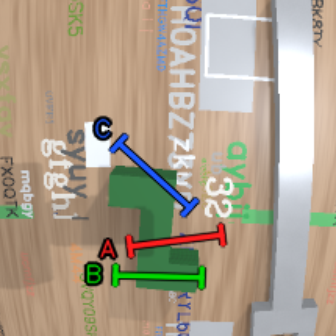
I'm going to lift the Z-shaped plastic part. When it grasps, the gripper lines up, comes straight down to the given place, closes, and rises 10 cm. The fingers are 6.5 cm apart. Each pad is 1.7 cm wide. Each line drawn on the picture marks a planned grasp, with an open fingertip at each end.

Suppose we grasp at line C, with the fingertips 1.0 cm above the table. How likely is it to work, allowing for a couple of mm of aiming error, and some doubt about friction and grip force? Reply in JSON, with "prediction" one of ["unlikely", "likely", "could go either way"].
{"prediction": "unlikely"}
